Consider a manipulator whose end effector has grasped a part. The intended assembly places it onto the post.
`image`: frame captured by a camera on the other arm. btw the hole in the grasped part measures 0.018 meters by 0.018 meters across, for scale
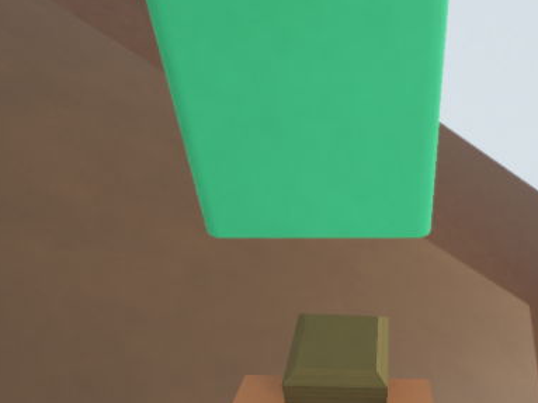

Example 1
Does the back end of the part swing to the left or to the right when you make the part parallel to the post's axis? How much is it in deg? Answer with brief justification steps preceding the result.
Leading end at (327, 193)
10 mm back along its center line: (321, 109)
If it were straight, that would be at (323, 111)
The difference has a component of 1.9 px to the left
At about 9.08 px/mm, that's 1.9 / 9.08 = 0.2 mm
Its back end leans asin(0.2 / 10) = 1° that way, so its leading end points to the right
=> Right, 1°
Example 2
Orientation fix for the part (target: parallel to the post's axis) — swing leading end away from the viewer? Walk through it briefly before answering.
If it were straight, the part would be seen about 62° from end-on
It's seen about 67° from end-on
Its back end leans 67 - 62 = 5° away from the viewer, so its leading end points toward the viewer
=> Yes
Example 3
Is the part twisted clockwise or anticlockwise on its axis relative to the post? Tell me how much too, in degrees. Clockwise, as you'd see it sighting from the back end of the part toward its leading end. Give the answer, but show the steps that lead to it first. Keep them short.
Across its leading end, its midline runs from (230, 192) to (420, 194)
Matched to the post, that would run from (232, 190) to (420, 196)
So it's rolled about 3° anticlockwise
=> Anticlockwise, 3°
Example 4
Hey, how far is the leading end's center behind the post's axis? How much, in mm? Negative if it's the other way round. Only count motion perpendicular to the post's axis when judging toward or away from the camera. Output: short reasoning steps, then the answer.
Leading end at (327, 193), post at (339, 340)
Gap along the axis ≈ 27.8 mm
Pushed straight on, it lands at (335, 344)
Its miss has a component of 3.5 px toward the viewer
Scale that way ≈ 4.27 px/mm
Offset = 3.5 / 4.27 = 0.8 mm
=> -0.8
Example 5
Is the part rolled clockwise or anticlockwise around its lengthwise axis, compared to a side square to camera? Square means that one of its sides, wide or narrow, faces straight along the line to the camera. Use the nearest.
Clockwise
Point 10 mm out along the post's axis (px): (338, 295)
